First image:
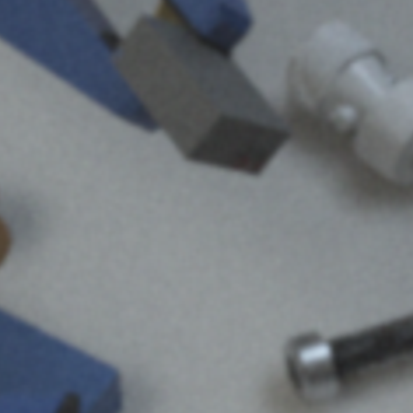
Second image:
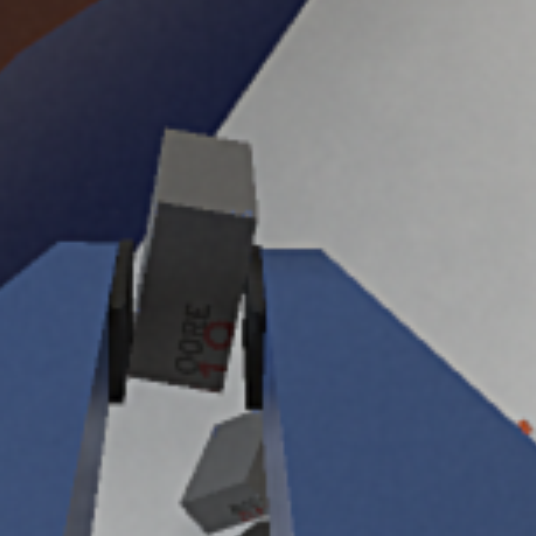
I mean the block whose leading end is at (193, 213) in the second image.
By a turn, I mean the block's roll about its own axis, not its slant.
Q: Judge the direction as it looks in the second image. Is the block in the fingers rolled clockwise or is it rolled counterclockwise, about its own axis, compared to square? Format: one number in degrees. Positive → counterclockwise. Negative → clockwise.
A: -9
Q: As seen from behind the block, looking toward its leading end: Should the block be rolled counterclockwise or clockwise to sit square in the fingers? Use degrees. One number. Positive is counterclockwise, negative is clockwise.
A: +9
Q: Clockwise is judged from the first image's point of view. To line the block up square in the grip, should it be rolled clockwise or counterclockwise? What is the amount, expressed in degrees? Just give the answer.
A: Clockwise, 9 deg
